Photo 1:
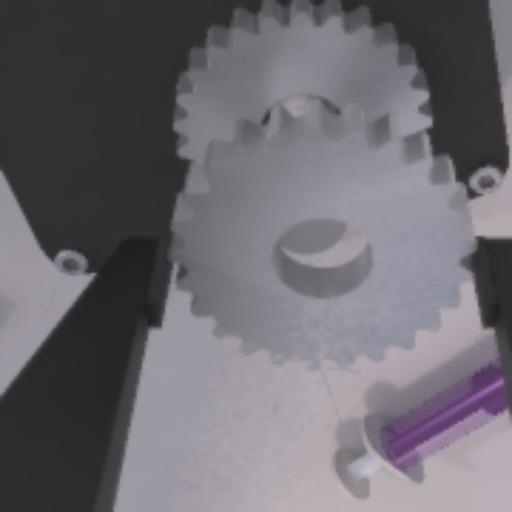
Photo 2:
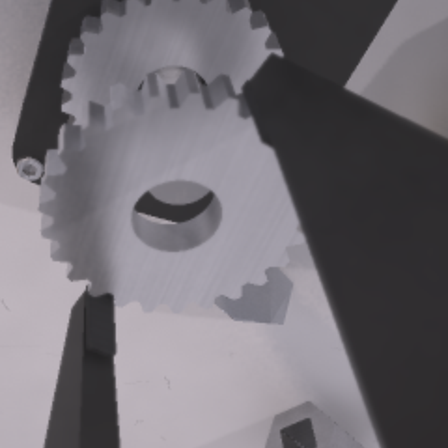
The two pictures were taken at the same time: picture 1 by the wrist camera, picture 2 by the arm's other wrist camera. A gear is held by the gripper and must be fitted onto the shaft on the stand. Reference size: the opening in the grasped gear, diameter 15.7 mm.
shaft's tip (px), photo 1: (307, 224)
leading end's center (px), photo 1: (322, 229)
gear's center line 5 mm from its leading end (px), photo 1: (322, 248)
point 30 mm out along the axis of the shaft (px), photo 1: (311, 356)
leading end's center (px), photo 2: (171, 190)
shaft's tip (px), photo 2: (179, 176)
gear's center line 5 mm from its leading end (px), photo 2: (174, 207)
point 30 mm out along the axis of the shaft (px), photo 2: (191, 296)
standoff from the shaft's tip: 0.0014 m
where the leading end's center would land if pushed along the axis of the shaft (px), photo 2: (171, 186)
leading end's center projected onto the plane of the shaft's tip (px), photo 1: (322, 224)
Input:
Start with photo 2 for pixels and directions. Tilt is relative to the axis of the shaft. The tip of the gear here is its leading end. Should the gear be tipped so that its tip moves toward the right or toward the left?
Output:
Its tip should move toward the right.
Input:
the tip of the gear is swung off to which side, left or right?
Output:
left
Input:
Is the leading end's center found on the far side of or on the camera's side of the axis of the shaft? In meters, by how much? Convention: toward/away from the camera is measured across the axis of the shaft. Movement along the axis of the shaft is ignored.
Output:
0.0019 m to the far side
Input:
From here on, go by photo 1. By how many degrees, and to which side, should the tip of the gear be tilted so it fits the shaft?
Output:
2° to the left
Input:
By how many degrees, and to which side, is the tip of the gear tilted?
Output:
2° to the right
